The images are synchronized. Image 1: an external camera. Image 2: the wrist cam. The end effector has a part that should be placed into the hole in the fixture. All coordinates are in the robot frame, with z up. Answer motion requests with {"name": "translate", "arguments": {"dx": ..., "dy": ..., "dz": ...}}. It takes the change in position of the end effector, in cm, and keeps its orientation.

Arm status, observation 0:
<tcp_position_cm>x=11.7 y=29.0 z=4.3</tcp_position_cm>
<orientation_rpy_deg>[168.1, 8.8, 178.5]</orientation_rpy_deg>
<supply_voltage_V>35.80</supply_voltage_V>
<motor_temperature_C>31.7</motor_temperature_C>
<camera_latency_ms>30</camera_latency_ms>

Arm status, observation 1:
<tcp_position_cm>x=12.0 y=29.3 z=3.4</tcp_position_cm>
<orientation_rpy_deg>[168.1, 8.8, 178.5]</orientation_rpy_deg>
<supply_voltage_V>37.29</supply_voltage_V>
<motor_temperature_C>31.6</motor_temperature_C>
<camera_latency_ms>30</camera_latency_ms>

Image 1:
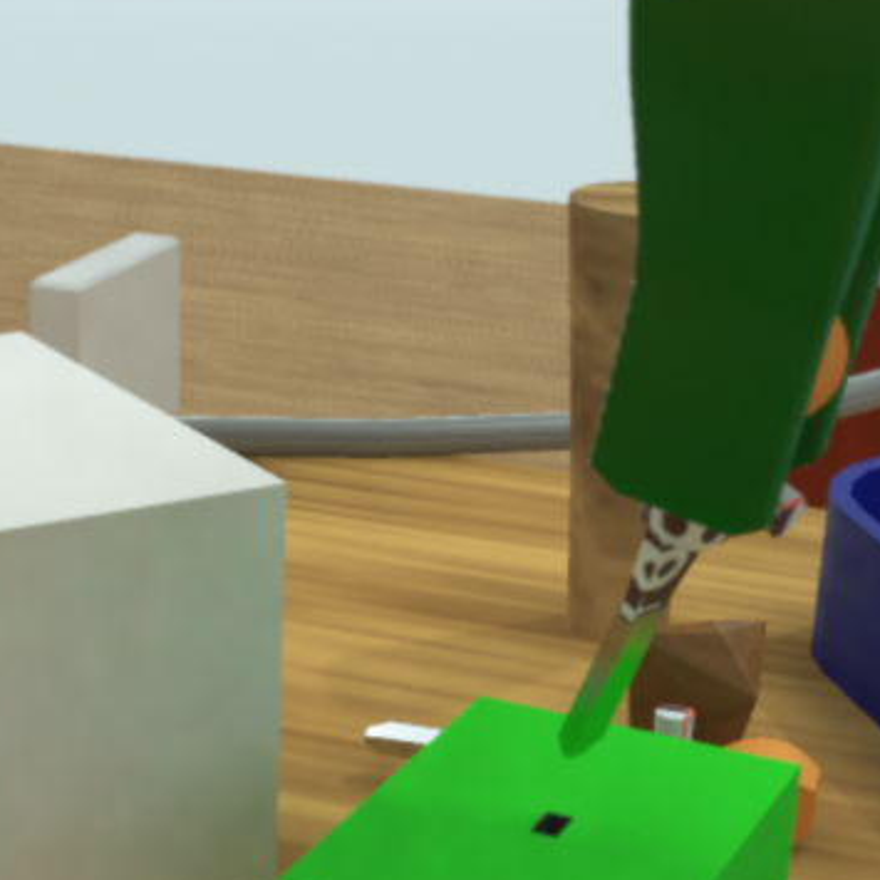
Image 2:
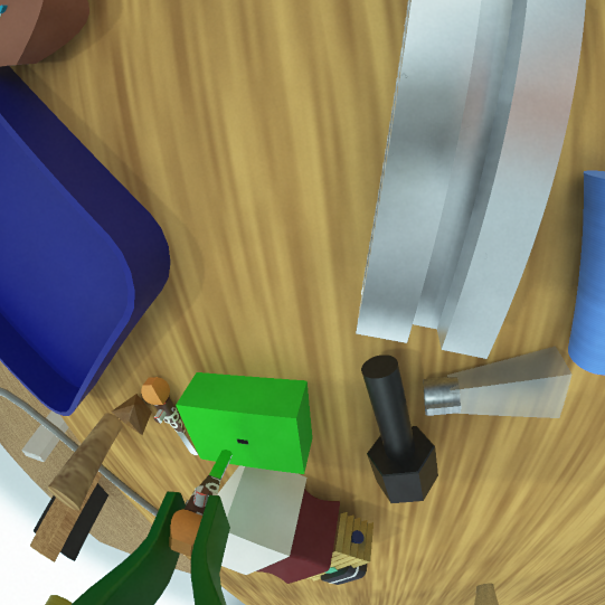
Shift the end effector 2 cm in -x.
{"name": "translate", "arguments": {"dx": -2.0, "dy": 0.0, "dz": 0.0}}
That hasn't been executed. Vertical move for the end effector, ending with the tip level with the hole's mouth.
{"name": "translate", "arguments": {"dx": 0.0, "dy": 0.0, "dz": -0.5}}
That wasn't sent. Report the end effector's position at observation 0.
x=11.7 y=29.0 z=4.3
